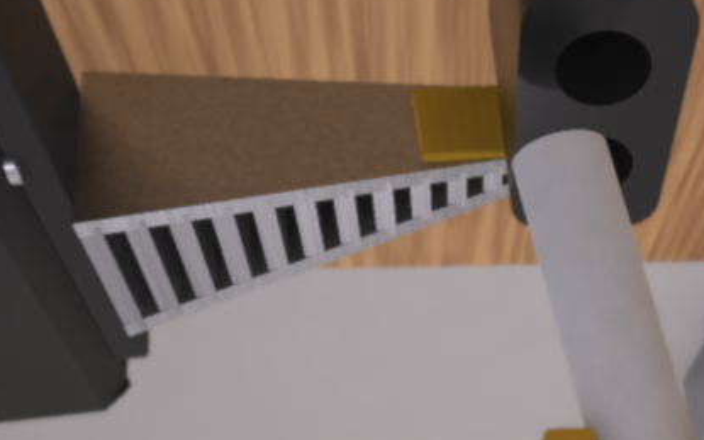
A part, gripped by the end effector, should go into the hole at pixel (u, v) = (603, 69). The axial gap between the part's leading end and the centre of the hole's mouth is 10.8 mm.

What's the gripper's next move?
Swing the part's tail end 6° to the left and 18° nearer to the camera, pivoting on its leading end. Shift the part 7.5 mm to the right and 2.9 mm nearer to the camera. Then guide it straight in.
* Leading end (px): (559, 154)
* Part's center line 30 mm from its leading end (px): (623, 374)
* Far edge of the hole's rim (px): (608, 105)
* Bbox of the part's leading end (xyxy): [512, 129, 606, 178]
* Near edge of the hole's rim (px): (598, 31)
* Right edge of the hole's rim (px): (651, 62)
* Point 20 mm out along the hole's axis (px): (625, 185)
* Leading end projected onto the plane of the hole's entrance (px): (550, 94)
